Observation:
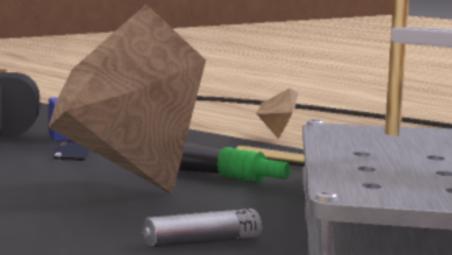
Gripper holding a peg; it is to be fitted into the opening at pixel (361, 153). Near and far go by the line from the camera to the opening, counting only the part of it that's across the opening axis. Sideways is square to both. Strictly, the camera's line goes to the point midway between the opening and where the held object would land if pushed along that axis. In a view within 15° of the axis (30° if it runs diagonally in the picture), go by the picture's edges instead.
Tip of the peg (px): (392, 134)
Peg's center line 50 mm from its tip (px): (400, 7)
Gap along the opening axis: 8 mm
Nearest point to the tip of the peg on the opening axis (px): (361, 132)
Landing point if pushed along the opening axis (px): (392, 155)
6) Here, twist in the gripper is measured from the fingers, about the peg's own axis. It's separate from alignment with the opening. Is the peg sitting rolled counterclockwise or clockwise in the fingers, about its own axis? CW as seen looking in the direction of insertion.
Counterclockwise
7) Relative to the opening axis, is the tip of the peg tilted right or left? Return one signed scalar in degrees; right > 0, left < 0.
-4
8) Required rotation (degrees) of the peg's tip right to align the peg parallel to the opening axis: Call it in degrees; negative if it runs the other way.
+4
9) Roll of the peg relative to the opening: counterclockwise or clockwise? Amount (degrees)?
Unclear from this view: somewhere between 1° counterclockwise and 30° counterclockwise. I'd look again from closer, or from another side.
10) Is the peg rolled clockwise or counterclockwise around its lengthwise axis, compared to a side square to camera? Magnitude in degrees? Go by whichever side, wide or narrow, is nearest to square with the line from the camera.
Hard to tell from this view: somewhere between 3° clockwise and 25° counterclockwise. A closer look or another angle would help.
